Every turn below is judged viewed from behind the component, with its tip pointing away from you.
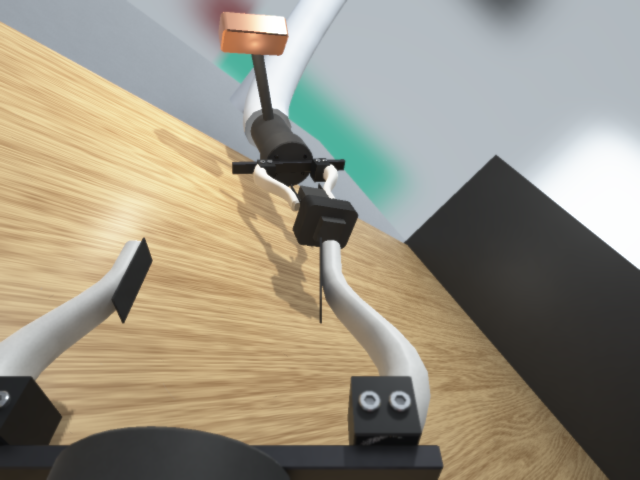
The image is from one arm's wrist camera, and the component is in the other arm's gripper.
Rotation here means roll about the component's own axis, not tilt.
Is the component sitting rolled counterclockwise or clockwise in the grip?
counterclockwise
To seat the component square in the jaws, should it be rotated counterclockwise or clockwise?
clockwise
